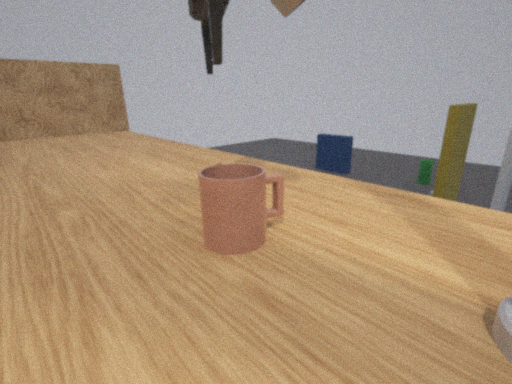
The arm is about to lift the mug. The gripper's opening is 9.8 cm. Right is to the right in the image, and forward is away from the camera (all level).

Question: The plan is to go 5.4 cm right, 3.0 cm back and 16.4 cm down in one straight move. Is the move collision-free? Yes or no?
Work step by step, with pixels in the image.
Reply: Path of the gripper's tip: (213, 70) to (268, 227)
Height above the table: 18.7 cm to 2.3 cm
After 12.9 cm, a finger hits the mug at (243, 163).
Answer: No
